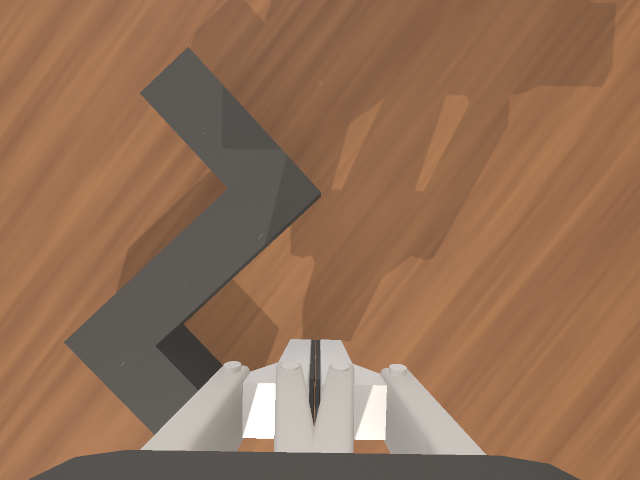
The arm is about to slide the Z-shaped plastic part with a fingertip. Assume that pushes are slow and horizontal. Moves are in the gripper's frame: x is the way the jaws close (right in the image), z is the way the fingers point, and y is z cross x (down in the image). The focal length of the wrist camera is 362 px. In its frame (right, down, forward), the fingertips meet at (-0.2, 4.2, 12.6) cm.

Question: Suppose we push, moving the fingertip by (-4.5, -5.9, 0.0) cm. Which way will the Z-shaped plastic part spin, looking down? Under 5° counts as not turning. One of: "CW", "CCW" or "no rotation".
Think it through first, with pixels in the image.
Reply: The push goes from (315, 359) to (185, 184).
In the image, it goes mostly up.
The center of mass is at (203, 263).
The push's line passes right of the center of mass.
Pushing up, right of the center of mass, turns it counterclockwise.
Answer: CCW
